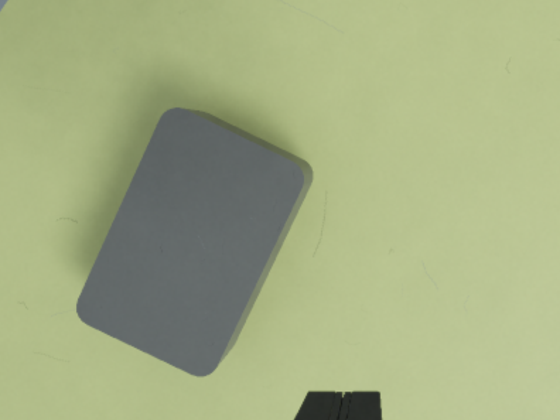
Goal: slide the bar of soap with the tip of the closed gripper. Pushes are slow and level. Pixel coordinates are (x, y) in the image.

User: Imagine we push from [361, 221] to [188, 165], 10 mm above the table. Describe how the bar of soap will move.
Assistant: It slides, and turns counterclockwise by about 50° (seen from above).
